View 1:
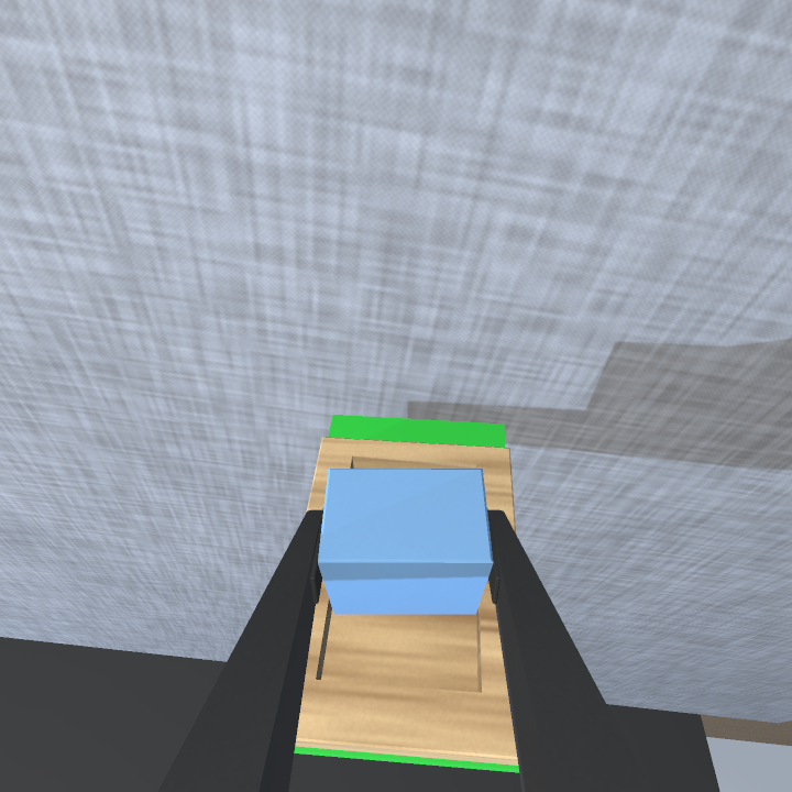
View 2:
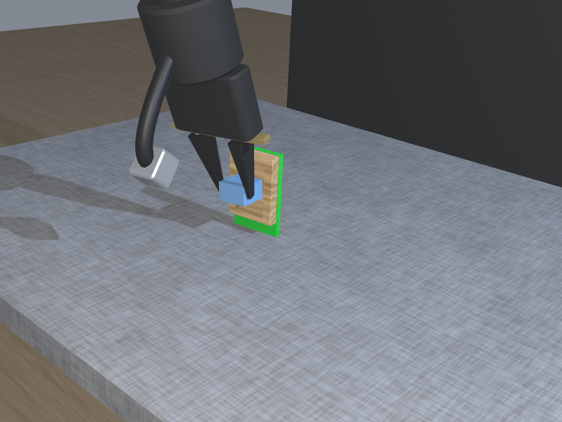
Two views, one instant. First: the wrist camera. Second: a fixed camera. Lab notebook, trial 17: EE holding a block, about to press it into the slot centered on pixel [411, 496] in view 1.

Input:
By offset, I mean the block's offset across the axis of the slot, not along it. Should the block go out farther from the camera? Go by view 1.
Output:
Yes

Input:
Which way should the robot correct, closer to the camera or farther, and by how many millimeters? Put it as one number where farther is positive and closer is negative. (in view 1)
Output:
+19.4 mm

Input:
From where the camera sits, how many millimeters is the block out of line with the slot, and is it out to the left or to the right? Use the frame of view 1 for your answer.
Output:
1.4 mm, to the left

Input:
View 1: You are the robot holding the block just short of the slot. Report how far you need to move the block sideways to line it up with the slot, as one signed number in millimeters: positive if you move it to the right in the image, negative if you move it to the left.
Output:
+1.4 mm

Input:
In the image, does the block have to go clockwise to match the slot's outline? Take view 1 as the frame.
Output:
Yes.

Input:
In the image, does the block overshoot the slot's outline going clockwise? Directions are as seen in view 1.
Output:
No.
